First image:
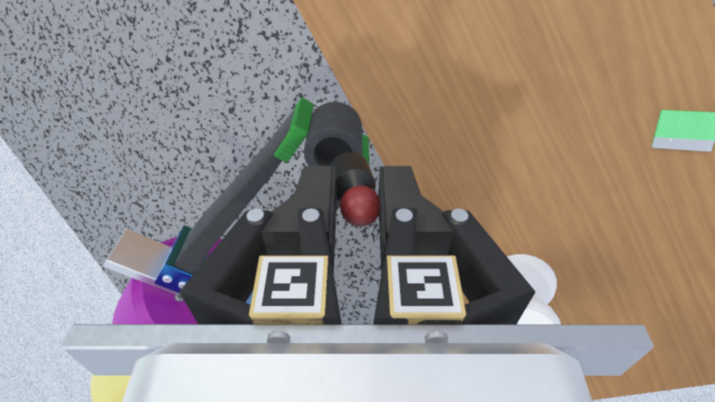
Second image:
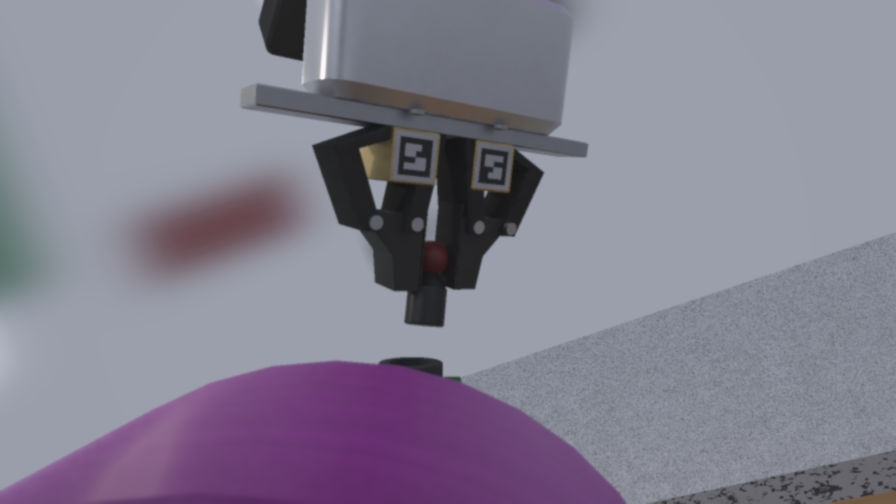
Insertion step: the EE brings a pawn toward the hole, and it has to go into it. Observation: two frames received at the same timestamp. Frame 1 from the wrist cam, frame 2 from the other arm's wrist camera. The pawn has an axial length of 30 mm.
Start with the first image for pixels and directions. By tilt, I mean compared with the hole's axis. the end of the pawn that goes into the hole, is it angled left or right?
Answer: left
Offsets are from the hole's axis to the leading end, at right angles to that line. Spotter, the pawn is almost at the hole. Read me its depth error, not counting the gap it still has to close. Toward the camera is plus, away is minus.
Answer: +1.7 mm
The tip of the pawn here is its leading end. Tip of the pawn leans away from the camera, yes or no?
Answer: Yes
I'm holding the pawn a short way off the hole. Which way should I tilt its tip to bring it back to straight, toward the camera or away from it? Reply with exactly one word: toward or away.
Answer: toward
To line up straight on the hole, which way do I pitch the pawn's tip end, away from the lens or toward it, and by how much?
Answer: Toward the lens, 6°
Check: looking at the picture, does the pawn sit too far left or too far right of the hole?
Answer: Too far right
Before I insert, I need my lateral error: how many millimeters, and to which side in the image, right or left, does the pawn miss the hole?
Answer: 6.1 mm, right
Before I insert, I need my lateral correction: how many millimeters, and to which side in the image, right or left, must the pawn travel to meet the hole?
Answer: 6.1 mm, left
